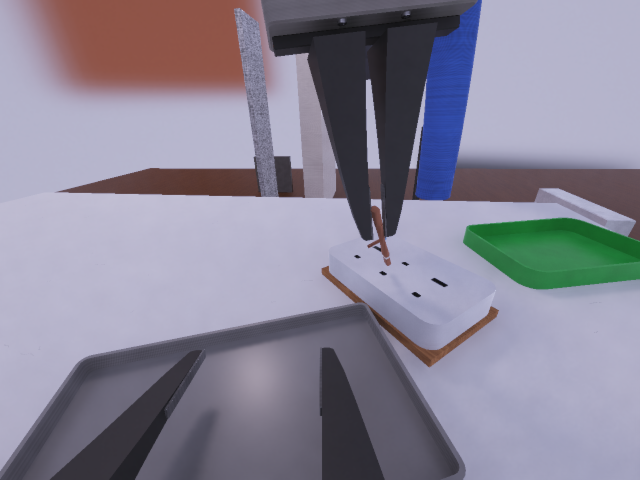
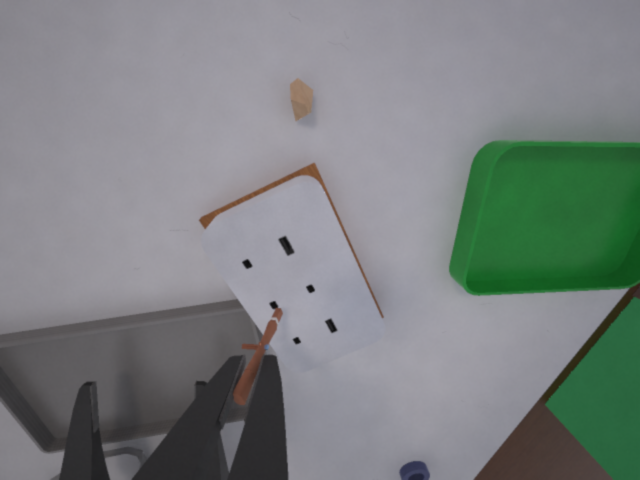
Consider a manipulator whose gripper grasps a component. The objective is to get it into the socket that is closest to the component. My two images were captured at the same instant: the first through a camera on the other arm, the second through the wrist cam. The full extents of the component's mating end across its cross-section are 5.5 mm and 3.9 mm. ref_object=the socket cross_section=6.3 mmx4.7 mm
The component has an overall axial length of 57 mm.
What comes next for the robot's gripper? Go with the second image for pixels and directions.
Swing the component's tail end 17 deg right and 12 deg to the near side, pivoting on its leading end. Twist it 13 deg counterclockwise, as seen from its tail end. Move the component 3.8 mm left and 1.9 mm to the far side. Then slide it straight in.
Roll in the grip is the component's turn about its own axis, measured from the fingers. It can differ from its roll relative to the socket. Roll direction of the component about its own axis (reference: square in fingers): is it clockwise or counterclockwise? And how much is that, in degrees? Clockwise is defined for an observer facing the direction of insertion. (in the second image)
Can't tell exactly from this view: somewhere between 4 deg clockwise and 30 deg counterclockwise. A closer look or another angle would help.
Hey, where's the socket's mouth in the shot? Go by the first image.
(383,273)
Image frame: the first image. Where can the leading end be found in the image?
(387,263)
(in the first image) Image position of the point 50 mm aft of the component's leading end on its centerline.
(376,216)
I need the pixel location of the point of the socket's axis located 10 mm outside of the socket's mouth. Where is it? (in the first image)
(384,263)
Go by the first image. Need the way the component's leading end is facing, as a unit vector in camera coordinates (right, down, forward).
[0.32, 0.73, 0.61]
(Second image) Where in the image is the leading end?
(279,310)
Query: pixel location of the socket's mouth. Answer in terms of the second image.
(273,305)
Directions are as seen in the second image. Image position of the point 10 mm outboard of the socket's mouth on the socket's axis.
(273,314)
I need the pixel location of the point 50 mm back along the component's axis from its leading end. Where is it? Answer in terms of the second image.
(244,386)
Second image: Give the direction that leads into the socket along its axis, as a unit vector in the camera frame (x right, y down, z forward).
[-0.10, -0.38, 0.92]
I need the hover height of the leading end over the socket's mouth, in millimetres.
8.4 mm
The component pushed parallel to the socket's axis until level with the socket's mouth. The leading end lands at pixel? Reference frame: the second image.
(279,303)
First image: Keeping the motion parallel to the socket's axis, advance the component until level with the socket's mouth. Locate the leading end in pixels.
(387,271)
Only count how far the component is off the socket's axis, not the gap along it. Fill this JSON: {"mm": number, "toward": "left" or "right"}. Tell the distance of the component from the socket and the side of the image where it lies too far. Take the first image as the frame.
{"mm": 3.1, "toward": "right"}
